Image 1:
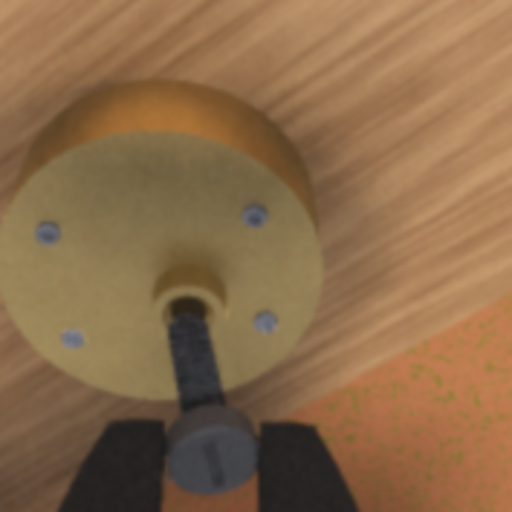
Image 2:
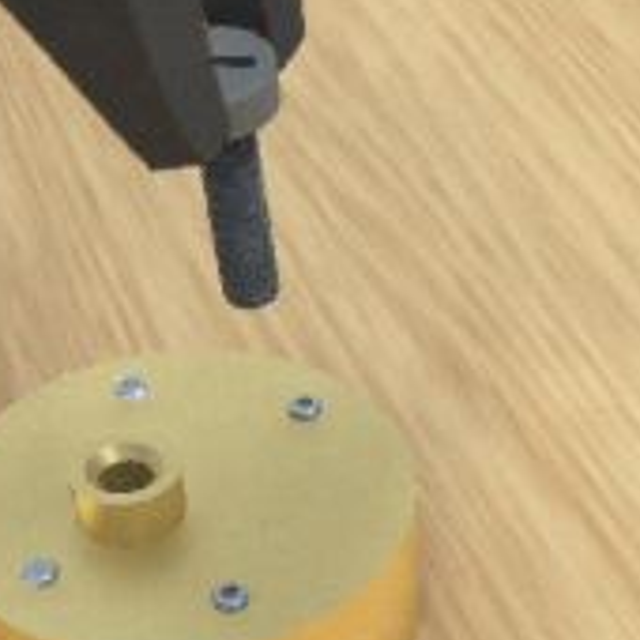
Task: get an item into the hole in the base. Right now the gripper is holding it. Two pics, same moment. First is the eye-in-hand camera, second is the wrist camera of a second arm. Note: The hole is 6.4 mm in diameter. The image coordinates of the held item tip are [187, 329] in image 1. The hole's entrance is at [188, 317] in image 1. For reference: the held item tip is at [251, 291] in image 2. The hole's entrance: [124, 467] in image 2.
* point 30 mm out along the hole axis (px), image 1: [181, 435]
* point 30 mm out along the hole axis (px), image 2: [88, 242]
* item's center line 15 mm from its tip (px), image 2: [231, 172]
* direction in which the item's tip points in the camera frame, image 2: [0.08, 0.58, 0.81]
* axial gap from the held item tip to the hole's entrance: 28.0 mm
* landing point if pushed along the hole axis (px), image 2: [270, 503]
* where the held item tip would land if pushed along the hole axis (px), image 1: [193, 226]
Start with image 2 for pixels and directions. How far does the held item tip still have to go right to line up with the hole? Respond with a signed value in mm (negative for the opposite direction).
-16.0
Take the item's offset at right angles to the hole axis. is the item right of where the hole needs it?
yes
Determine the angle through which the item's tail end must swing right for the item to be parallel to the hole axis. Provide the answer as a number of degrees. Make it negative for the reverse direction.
+4
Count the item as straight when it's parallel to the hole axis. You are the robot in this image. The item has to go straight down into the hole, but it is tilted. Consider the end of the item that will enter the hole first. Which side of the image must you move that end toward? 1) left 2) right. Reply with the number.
1
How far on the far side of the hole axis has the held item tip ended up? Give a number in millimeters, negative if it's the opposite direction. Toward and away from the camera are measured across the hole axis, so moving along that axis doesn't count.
-9.3
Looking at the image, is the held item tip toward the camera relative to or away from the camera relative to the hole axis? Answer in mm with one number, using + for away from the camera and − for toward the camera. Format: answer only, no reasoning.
-9.3
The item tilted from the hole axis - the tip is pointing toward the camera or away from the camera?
away
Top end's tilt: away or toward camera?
toward
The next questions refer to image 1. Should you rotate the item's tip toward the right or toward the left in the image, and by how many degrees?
Toward the right, 9°
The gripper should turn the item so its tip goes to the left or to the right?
So the tip goes to the right.
